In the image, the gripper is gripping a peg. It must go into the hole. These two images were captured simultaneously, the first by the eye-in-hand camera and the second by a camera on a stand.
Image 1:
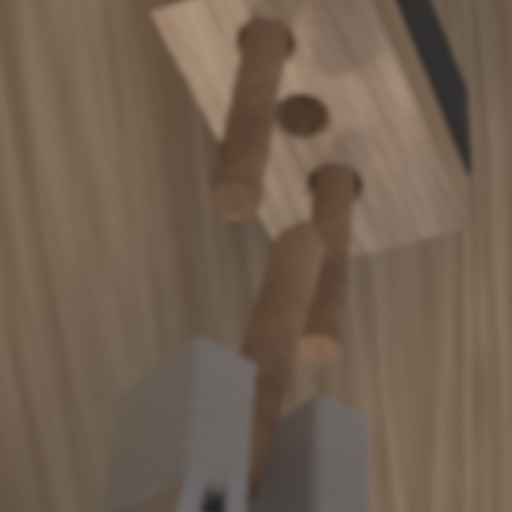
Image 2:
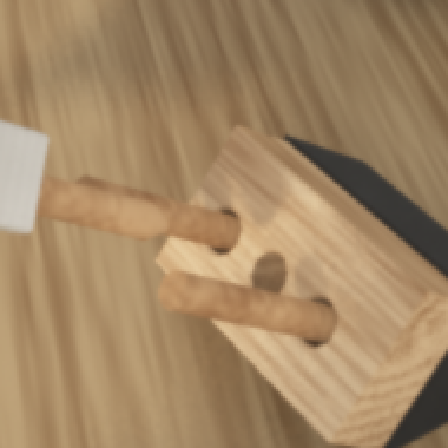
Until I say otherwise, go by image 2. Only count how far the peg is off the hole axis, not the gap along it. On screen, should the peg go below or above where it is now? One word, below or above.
below
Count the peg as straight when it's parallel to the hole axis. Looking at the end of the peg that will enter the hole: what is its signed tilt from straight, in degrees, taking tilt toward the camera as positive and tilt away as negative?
7°
